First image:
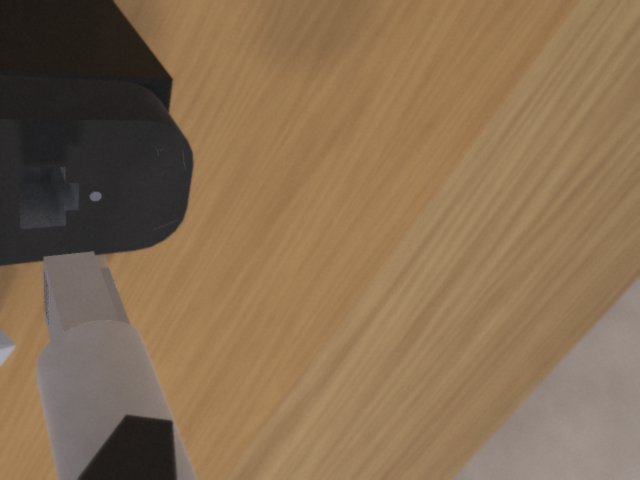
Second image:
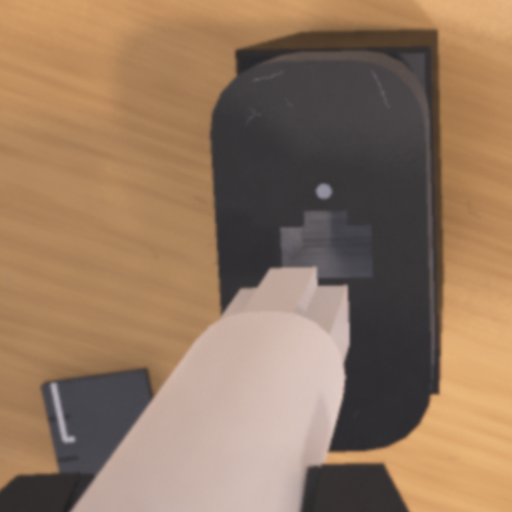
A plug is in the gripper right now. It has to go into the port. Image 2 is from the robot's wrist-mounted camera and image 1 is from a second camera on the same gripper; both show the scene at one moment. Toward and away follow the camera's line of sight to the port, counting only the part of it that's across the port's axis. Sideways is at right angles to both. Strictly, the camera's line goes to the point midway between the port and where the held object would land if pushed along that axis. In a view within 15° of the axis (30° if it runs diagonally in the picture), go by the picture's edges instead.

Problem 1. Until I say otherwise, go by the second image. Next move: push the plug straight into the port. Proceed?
Yes. It's lined up and straight, so guide it straight in.
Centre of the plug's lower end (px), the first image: (68,283)
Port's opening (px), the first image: (42,198)
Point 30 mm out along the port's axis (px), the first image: (78,317)
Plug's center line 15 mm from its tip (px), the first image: (90,358)
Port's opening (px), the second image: (327,252)
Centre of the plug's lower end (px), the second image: (296,314)
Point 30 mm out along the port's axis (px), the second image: (284,340)
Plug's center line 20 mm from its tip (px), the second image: (255,400)
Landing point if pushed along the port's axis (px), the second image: (326,252)
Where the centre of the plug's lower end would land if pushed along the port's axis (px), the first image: (42,198)
